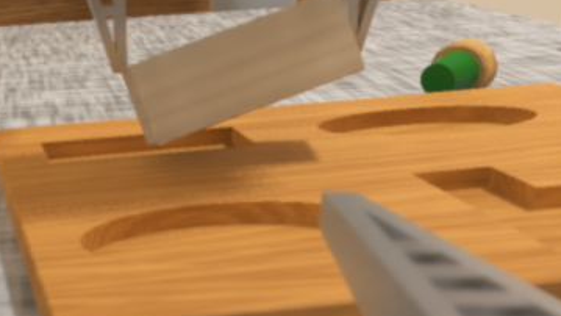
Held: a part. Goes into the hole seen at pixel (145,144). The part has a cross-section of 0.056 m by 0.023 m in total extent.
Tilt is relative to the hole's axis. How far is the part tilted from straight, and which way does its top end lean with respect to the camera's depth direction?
10.4 degrees, top end away from the camera
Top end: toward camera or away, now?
away
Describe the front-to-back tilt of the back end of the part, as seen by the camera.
Leaning away from the camera
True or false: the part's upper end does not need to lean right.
false
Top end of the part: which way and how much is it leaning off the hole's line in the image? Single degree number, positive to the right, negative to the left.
-18.6°
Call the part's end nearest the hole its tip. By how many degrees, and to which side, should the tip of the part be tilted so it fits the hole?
18.6° to the left
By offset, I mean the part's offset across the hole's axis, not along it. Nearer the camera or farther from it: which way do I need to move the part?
Farther from it.
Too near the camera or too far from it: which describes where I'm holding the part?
Too near the camera.
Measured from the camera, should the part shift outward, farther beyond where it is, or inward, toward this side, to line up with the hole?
Outward
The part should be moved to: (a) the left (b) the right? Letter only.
a
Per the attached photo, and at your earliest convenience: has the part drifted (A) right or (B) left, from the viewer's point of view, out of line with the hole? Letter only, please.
A
